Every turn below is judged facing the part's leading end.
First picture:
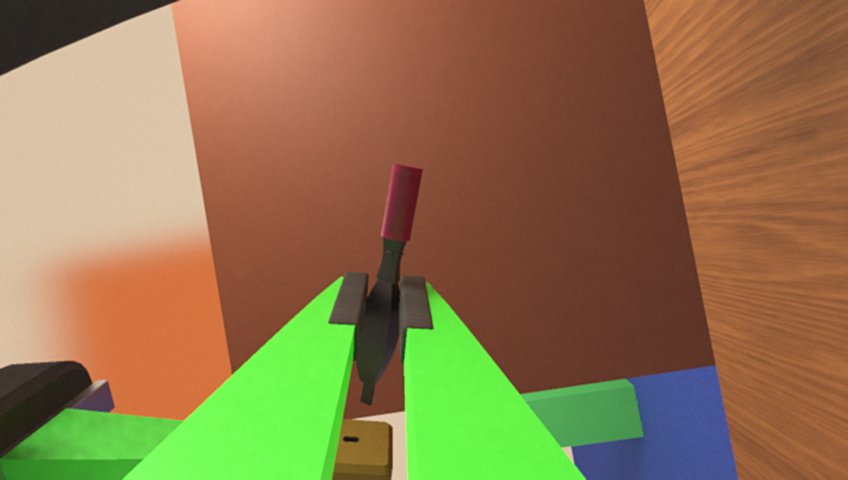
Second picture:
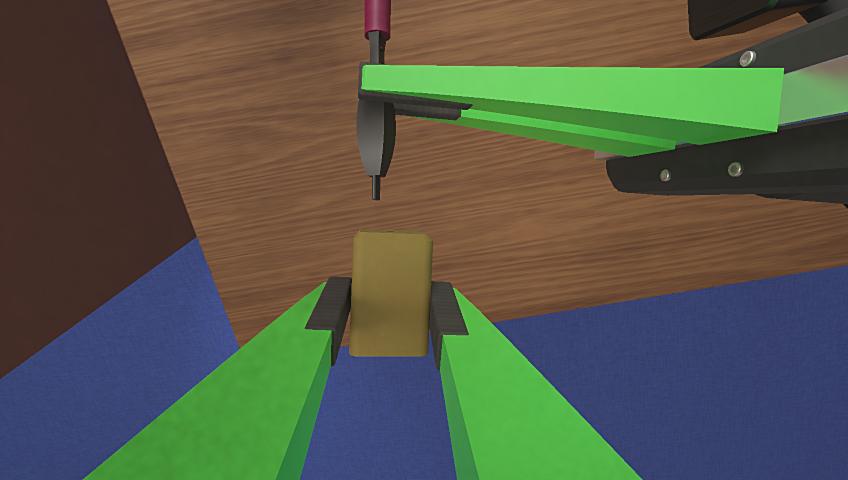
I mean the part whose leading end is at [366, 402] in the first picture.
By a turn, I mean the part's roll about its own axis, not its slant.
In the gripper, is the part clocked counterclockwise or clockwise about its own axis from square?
counterclockwise
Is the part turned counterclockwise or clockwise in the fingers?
counterclockwise
